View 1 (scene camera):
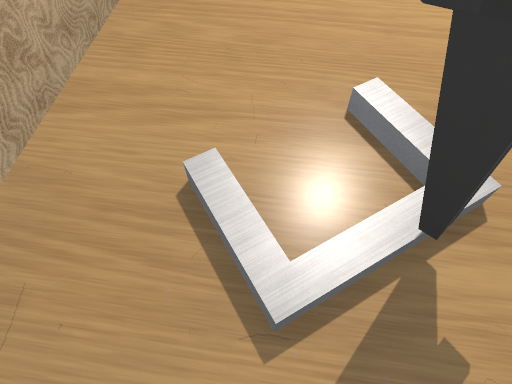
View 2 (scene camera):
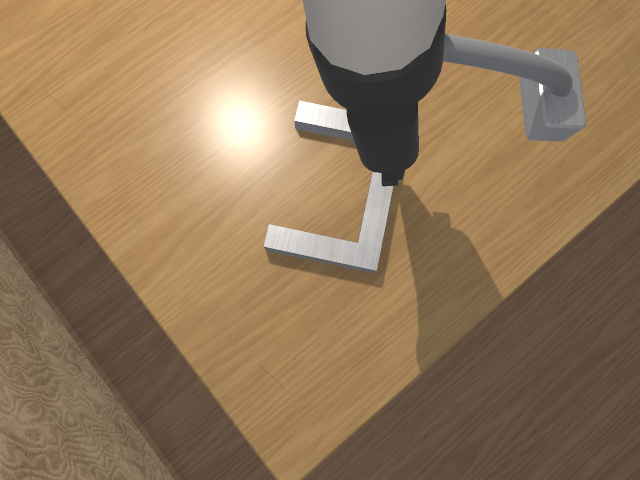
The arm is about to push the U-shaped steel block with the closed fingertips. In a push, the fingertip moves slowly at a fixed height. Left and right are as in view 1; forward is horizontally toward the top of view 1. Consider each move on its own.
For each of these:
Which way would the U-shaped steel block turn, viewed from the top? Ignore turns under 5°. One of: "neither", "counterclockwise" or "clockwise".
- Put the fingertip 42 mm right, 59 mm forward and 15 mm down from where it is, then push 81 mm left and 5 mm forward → counterclockwise
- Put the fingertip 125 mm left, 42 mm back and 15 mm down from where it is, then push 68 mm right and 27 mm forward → counterclockwise
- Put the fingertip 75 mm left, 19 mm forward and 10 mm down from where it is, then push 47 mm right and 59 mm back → counterclockwise
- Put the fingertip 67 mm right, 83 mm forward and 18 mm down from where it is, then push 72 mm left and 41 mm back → neither
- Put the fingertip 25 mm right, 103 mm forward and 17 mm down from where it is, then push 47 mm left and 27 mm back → counterclockwise
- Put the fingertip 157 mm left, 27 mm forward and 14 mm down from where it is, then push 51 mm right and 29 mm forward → clockwise
